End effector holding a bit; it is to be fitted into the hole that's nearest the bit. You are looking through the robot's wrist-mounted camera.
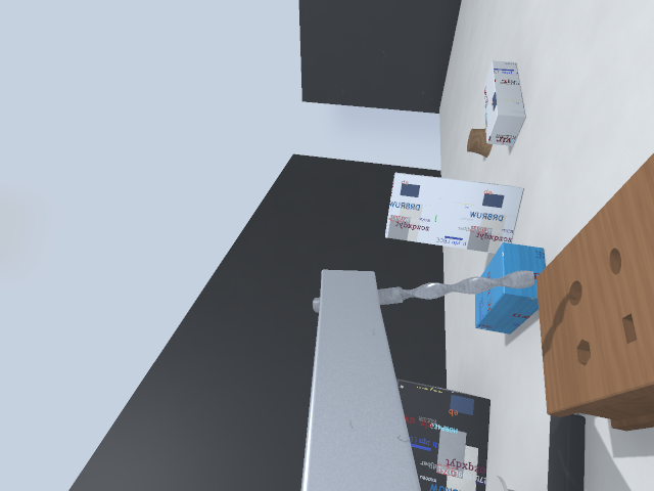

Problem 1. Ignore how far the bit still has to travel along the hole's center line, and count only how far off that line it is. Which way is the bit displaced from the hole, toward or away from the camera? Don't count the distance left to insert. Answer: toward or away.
away
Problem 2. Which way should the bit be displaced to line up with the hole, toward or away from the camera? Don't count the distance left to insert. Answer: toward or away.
toward
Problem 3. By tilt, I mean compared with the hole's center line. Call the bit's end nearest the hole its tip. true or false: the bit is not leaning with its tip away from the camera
true
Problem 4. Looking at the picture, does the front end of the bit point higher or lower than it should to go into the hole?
higher
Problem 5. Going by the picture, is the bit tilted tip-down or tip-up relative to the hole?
tip-up
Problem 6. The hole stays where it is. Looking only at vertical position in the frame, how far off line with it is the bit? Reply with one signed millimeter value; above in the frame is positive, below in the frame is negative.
+2.9 mm
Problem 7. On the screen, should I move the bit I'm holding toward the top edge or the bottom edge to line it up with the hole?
bottom
